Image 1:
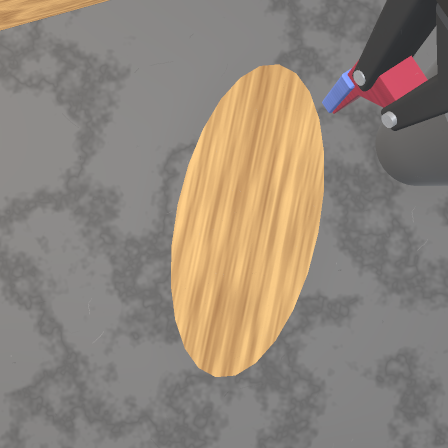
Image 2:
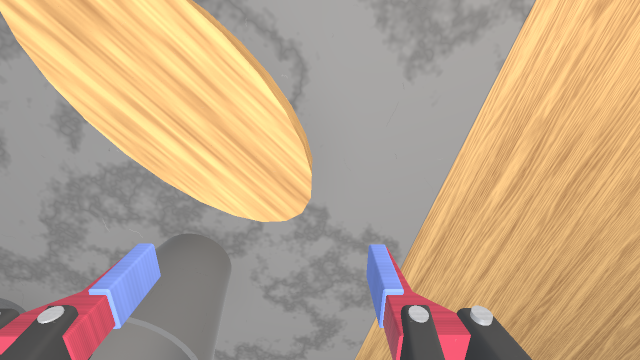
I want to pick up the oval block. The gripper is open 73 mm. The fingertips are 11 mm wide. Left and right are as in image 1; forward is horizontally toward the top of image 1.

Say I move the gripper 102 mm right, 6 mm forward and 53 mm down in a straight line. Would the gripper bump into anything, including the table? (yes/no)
yes
